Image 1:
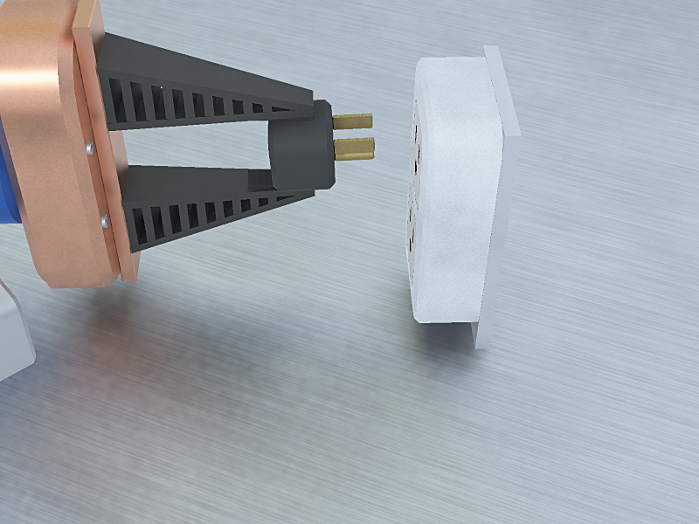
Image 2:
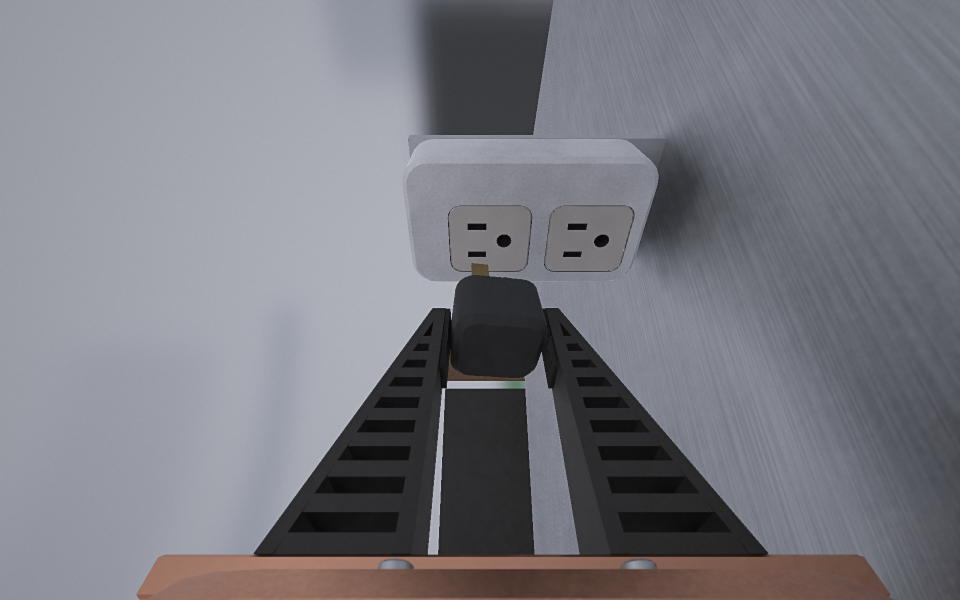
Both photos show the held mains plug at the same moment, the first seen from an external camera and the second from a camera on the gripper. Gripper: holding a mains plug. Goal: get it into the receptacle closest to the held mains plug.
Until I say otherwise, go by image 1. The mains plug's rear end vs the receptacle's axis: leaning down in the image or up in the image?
down
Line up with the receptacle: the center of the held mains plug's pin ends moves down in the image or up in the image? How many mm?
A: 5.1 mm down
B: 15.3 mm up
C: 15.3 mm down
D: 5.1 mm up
A
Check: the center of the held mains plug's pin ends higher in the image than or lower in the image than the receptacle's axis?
higher
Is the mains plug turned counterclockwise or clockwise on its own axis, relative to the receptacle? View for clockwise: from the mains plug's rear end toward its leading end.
clockwise
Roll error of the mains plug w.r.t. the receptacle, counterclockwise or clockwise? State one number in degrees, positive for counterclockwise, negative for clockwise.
-8
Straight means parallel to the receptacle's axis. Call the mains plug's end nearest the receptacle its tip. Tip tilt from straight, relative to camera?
2° toward the camera.
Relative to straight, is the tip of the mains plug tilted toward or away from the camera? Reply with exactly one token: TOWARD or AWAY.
TOWARD
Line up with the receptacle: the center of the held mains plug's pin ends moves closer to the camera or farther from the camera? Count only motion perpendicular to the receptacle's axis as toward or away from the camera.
closer
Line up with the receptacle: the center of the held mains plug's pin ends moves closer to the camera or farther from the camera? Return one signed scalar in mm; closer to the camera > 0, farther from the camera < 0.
+6.7
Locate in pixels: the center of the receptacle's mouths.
(416,155)
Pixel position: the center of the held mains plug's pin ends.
(373,142)
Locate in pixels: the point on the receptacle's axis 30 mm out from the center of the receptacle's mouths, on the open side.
(336,156)
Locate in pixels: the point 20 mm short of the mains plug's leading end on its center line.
(321,144)
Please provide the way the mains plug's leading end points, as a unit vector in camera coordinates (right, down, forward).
[1.00, -0.05, 0.00]
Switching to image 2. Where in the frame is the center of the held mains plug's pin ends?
(490,279)
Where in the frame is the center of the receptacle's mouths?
(489,240)
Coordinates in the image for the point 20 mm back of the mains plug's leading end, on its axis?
(493,313)
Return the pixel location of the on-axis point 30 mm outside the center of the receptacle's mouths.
(491,284)
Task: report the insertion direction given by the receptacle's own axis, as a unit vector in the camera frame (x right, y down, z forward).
[0.00, -0.62, 0.78]
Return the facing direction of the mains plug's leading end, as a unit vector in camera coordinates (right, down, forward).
[-0.04, -0.62, 0.78]
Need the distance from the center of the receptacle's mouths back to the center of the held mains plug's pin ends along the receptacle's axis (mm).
15.6
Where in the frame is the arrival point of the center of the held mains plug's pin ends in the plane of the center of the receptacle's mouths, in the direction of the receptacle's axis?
(489,258)
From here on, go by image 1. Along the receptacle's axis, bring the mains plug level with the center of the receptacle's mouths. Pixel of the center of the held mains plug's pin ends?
(414,141)
